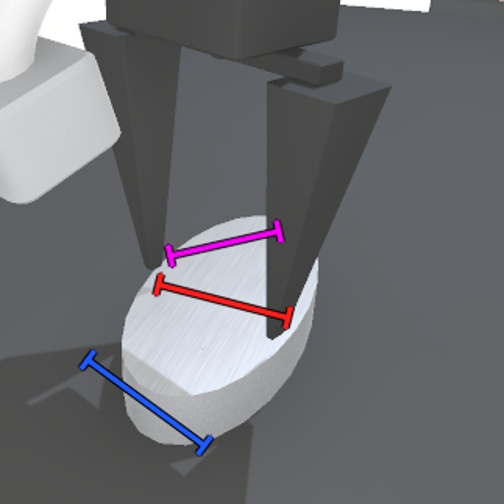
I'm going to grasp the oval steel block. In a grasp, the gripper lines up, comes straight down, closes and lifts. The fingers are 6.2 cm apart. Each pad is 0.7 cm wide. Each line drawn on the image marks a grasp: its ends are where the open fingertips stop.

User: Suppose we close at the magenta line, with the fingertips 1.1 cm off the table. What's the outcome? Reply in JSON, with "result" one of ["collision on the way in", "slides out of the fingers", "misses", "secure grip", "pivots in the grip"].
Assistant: {"result": "slides out of the fingers"}
